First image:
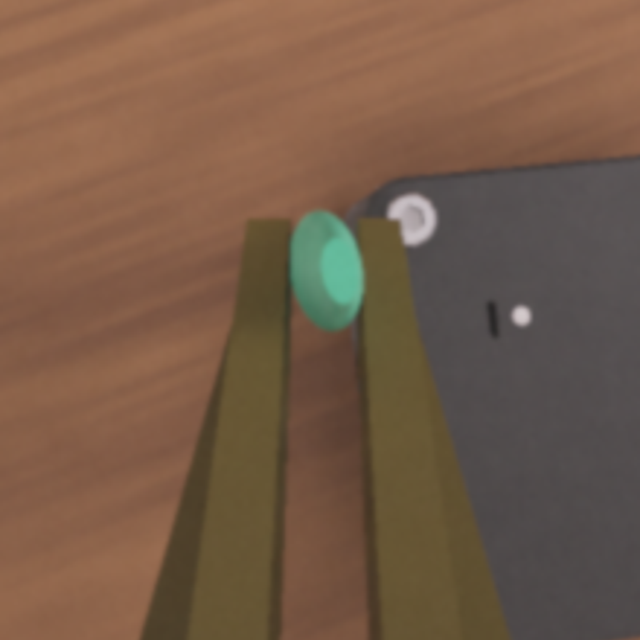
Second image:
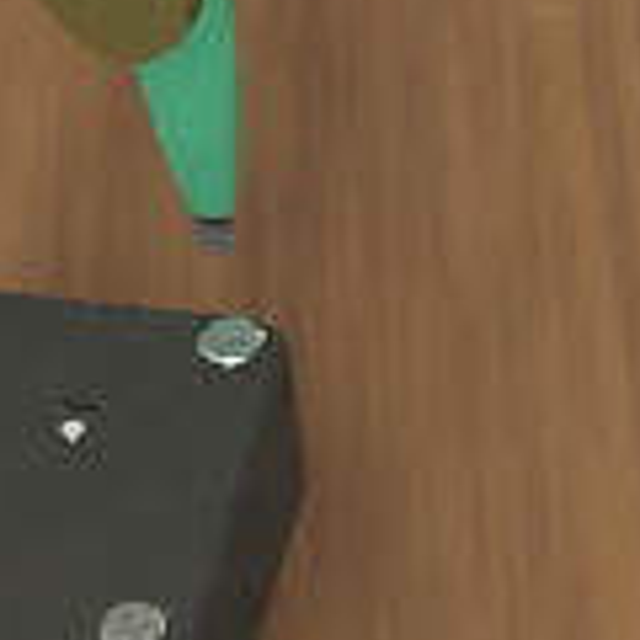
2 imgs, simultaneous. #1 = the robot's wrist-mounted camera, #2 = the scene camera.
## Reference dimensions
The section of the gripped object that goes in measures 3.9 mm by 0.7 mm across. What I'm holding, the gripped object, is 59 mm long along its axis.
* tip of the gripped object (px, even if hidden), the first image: (310, 269)
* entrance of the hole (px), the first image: (493, 319)
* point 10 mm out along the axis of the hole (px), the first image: (517, 317)
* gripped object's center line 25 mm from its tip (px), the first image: (319, 270)
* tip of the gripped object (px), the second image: (219, 251)
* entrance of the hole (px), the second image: (83, 404)
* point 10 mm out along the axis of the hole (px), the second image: (69, 334)
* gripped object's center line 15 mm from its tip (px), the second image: (199, 134)
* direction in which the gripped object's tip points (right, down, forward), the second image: [0.06, 0.81, 0.59]
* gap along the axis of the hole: 0.2 mm
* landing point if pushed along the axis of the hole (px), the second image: (219, 253)
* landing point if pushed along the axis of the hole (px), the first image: (310, 270)
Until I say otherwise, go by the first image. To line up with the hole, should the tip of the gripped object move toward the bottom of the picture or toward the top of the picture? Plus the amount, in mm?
down, 5.6 mm
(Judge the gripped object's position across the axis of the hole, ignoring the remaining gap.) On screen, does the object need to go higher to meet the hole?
No
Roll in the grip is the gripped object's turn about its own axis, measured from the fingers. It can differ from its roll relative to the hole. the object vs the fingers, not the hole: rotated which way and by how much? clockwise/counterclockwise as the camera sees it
counterclockwise, 9°
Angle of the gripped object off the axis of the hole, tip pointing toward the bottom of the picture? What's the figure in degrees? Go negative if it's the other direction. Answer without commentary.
-3
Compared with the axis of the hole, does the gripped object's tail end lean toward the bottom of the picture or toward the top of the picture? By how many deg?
down, 3°
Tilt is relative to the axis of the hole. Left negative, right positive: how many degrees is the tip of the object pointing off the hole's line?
5°
